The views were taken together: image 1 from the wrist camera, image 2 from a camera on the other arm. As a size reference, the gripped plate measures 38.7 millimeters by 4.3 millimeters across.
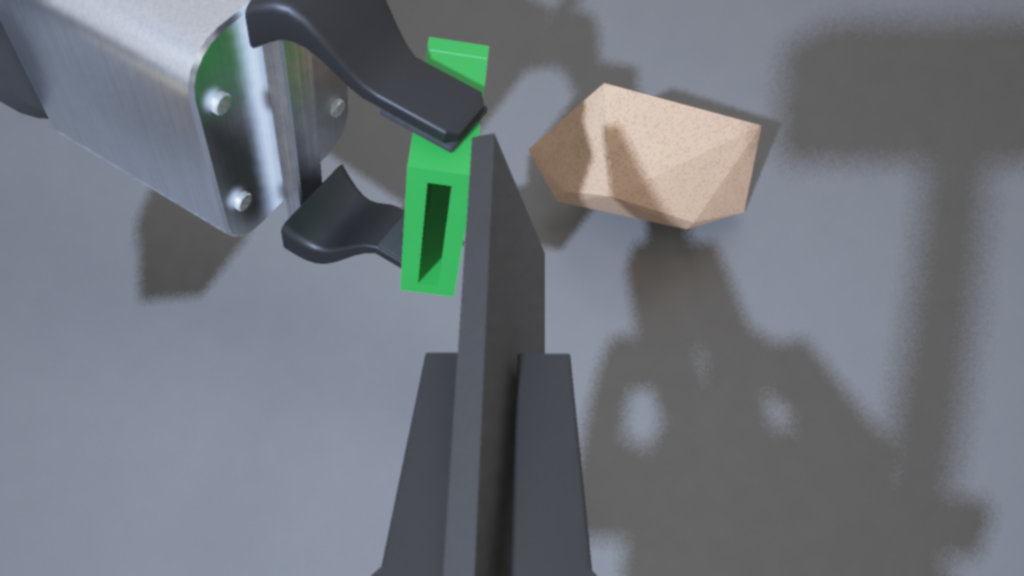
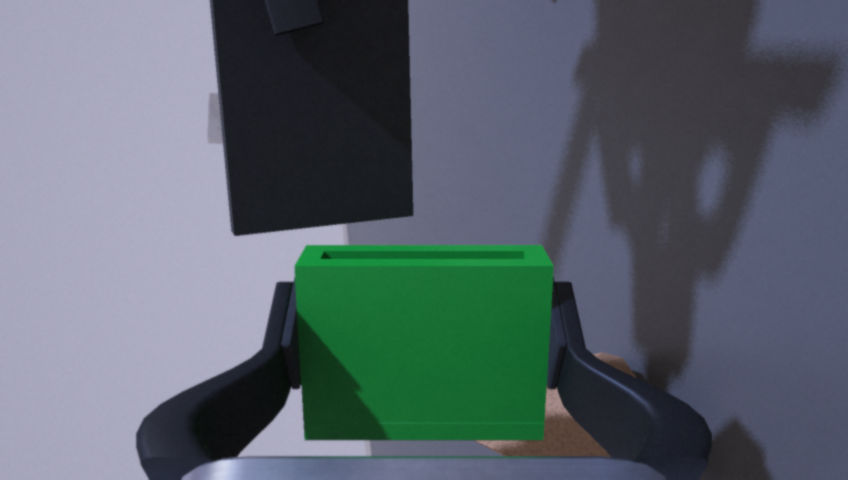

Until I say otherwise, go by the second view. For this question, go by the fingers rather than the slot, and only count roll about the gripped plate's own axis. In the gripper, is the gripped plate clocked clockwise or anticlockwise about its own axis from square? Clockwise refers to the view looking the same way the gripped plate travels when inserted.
Anticlockwise

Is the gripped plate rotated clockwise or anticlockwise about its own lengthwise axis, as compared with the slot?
Anticlockwise

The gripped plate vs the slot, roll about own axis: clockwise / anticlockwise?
Anticlockwise

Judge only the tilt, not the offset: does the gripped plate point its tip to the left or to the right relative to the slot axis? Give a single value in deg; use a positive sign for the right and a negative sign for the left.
1

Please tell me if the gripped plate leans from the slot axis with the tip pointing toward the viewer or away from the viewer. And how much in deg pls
Toward, 2°

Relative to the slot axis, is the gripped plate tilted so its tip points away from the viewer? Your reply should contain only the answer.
No

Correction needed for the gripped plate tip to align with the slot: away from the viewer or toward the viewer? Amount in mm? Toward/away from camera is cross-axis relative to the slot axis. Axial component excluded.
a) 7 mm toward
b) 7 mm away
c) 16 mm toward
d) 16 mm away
c

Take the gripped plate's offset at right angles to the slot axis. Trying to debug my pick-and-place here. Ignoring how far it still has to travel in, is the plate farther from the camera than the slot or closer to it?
Farther
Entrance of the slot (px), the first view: x=433, y=239
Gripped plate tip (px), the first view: x=511, y=199
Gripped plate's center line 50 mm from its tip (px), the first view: x=505, y=437
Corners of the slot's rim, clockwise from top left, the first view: x=427, y=182, x=451, y=186, x=438, y=286, x=417, y=283
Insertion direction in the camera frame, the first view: [0.07, -0.85, 0.53]
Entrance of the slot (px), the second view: x=423, y=254
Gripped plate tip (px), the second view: x=325, y=223
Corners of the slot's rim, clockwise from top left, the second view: x=323, y=251, x=524, y=251, x=527, y=258, x=320, y=258
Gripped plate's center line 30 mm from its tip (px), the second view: x=317, y=79
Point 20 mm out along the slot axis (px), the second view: x=423, y=151
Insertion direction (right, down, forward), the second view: [0.00, 0.96, 0.29]
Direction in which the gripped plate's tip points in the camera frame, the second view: [0.02, 0.97, 0.25]
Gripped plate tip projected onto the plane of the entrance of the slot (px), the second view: x=326, y=233
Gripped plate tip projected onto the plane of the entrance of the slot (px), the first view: x=512, y=190
